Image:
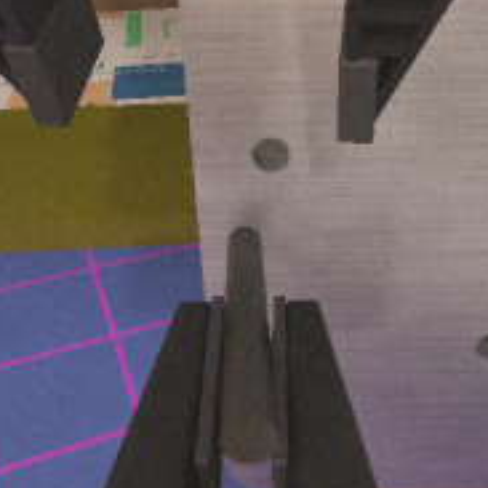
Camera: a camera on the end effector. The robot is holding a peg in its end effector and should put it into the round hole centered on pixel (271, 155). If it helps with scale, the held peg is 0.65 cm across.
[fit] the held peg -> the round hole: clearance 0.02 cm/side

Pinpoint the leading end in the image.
(244, 242)
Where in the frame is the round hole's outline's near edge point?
(272, 137)
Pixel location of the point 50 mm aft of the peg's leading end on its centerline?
(248, 398)
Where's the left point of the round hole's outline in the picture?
(252, 154)
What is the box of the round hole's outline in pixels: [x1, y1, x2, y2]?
[252, 138, 290, 172]
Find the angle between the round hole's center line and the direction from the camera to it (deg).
27°
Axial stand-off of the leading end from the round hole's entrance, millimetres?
3.1 mm
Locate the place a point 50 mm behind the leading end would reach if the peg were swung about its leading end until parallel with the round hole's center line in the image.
(228, 459)
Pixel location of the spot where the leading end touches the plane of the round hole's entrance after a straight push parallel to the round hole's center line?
(245, 233)
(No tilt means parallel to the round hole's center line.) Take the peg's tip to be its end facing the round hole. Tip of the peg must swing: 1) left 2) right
2
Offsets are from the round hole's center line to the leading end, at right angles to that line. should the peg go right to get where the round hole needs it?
yes
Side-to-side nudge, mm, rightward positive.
4.2 mm
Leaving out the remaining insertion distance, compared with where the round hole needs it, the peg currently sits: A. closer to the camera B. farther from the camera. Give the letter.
B
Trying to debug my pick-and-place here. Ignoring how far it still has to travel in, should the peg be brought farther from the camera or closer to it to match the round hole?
Closer
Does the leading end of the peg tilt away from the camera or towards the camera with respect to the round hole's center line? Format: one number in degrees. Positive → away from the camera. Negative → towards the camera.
+12
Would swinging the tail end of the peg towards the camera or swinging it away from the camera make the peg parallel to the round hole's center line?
away
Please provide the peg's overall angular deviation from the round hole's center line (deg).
12°
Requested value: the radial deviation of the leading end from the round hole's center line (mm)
17.6 mm
